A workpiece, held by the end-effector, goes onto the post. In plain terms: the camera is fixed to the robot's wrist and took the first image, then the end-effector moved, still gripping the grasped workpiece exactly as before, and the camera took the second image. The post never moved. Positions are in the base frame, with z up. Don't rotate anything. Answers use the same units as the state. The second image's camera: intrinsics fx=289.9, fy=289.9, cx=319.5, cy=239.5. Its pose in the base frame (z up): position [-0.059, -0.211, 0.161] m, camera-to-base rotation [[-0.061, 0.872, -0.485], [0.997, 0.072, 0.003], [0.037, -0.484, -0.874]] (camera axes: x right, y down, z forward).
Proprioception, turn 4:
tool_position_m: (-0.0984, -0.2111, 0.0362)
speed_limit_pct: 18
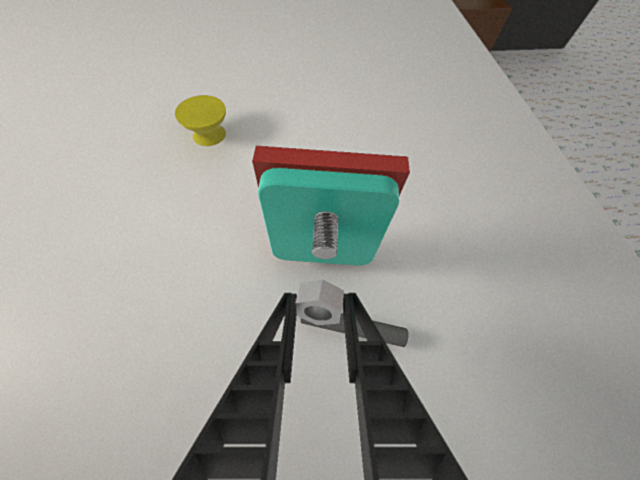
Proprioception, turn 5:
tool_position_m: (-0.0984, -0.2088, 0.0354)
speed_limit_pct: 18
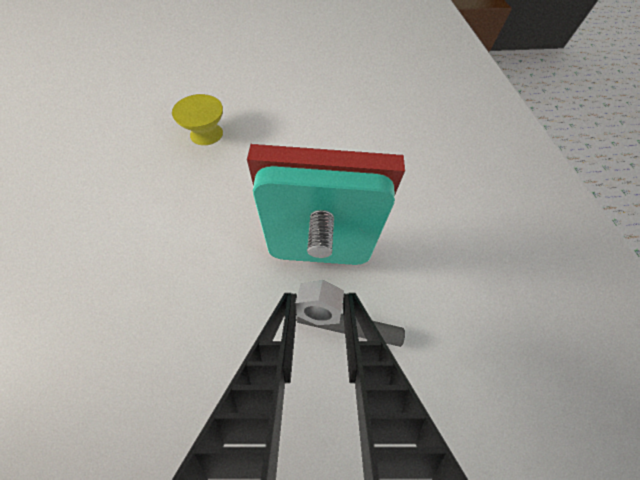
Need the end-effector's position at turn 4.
(-0.0984, -0.2111, 0.0362)

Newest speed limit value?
18%

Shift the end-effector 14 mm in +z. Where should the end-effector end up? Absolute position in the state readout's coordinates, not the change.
(-0.0984, -0.2088, 0.0494)
